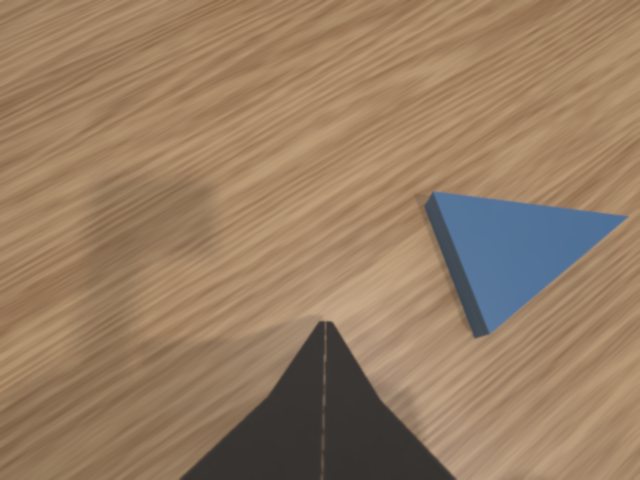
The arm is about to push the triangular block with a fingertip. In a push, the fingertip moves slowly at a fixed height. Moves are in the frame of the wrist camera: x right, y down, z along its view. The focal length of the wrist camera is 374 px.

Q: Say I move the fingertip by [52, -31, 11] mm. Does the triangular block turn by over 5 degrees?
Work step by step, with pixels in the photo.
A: The push goes from [325, 326] to [469, 234].
In the photo, it goes mostly right.
The center of mass is at [508, 249].
The push's line passes above the center of mass.
Pushing right, above the center of mass, turns it clockwise.
Answer: Yes

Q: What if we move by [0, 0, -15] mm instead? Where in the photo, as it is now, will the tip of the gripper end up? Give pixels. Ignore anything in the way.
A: [326, 339]
